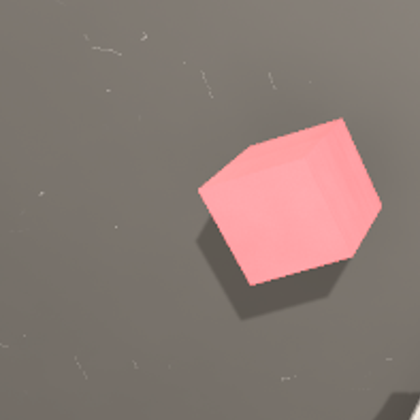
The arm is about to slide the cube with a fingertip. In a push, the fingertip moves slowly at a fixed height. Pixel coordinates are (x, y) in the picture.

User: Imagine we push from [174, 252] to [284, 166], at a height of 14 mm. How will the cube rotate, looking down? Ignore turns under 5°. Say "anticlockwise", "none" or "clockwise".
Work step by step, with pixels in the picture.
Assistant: In the picture, it goes mostly right.
The center of mass is at [298, 198]. Projected to the push's height, it's at [304, 191].
The push's line passes above the center of mass.
Pushing right, above the center of mass, turns it clockwise.
Answer: clockwise
